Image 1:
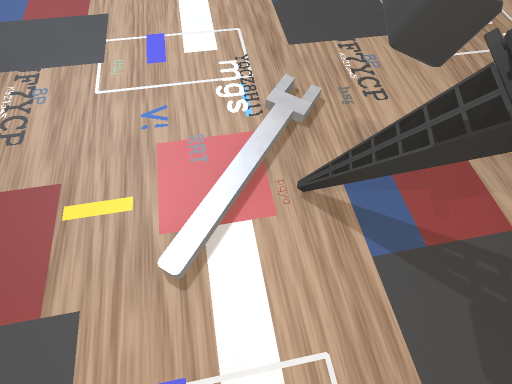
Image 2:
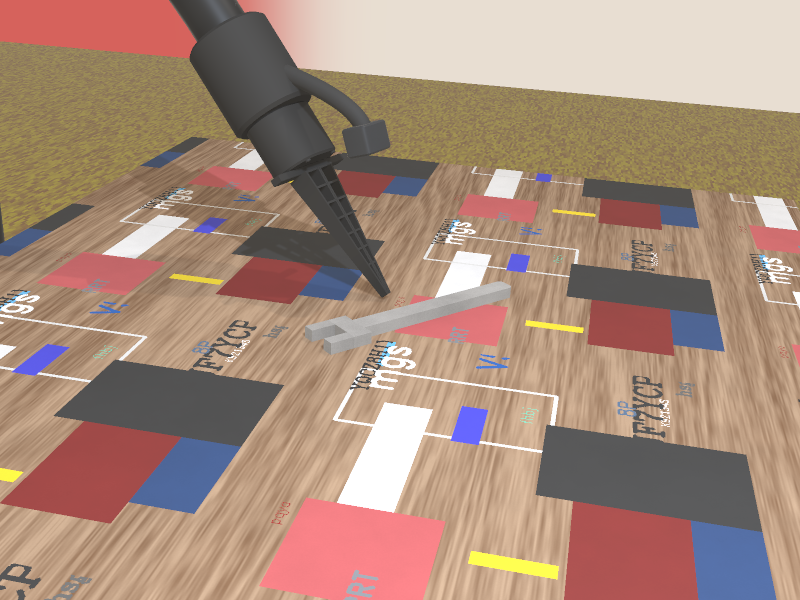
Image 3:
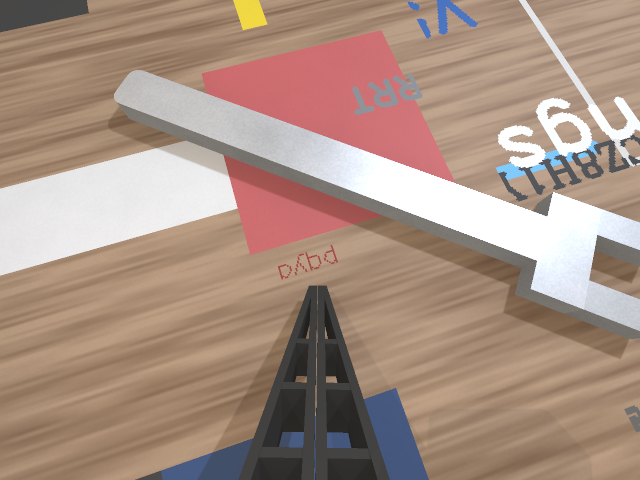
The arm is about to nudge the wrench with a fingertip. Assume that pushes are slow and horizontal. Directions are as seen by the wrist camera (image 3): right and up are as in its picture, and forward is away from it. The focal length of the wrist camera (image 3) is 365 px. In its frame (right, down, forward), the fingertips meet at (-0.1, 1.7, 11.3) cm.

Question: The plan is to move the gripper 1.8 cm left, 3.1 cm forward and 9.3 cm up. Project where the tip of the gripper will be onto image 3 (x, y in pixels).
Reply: (272, 48)

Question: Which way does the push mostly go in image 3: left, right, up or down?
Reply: up

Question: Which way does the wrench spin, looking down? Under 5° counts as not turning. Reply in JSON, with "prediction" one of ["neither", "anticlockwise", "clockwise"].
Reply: {"prediction": "clockwise"}
